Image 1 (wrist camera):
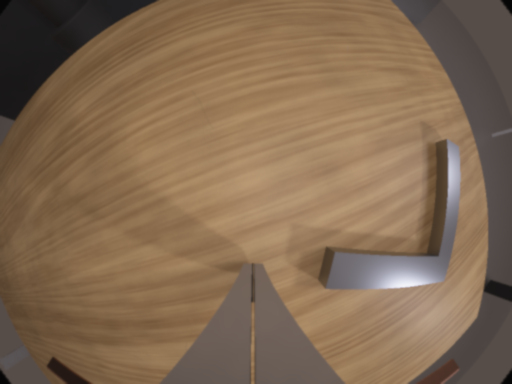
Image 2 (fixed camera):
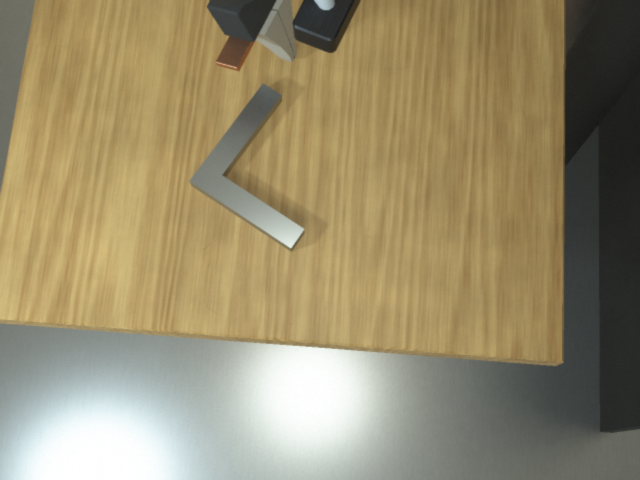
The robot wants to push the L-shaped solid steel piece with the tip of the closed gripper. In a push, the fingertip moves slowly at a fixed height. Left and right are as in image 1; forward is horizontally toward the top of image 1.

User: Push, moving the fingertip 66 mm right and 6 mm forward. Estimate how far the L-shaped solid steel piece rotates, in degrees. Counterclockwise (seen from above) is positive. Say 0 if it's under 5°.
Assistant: 0

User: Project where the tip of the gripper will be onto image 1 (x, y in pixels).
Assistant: (362, 253)

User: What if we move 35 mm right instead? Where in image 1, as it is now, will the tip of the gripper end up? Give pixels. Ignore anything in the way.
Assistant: (314, 268)

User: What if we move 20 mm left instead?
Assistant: (216, 270)

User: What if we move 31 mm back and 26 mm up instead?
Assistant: (253, 344)
